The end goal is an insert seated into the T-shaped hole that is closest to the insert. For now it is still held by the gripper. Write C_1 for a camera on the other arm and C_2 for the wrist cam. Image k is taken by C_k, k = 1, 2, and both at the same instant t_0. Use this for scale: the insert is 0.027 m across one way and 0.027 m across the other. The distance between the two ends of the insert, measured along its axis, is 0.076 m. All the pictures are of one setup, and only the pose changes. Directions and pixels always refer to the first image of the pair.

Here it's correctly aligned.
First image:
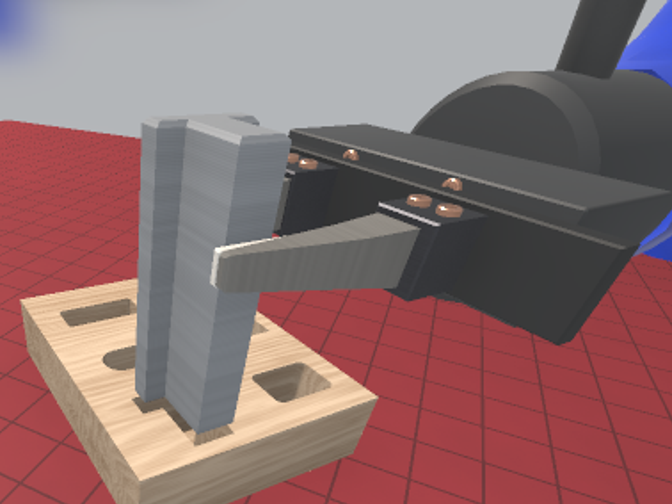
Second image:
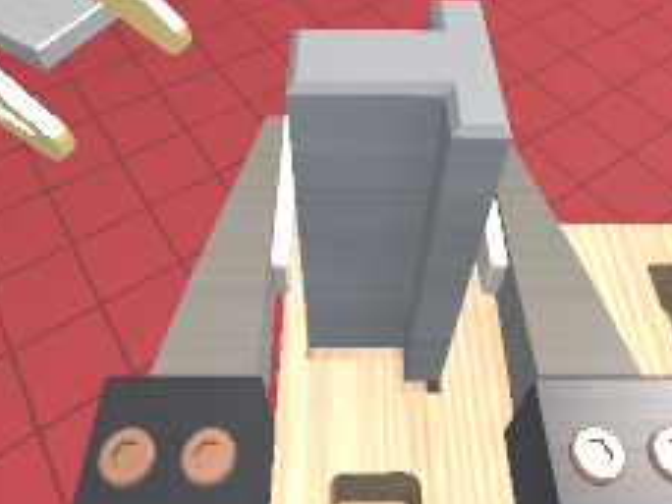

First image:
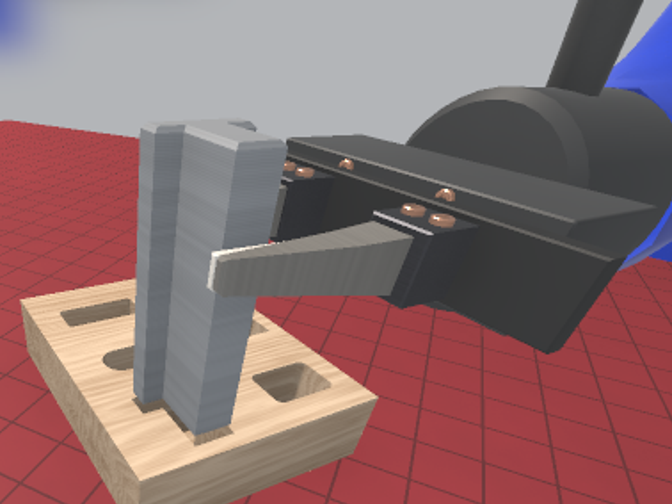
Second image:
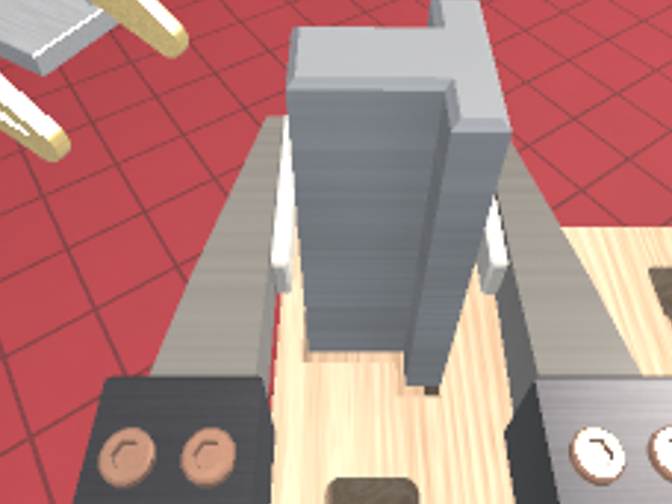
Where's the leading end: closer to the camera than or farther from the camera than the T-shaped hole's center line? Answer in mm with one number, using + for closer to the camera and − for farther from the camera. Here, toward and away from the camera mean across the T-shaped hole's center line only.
-0.4
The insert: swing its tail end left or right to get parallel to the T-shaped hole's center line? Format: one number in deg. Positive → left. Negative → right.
0
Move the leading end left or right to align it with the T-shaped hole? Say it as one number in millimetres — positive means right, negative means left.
0.7
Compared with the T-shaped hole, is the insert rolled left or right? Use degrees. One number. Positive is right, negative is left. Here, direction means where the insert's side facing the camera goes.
0
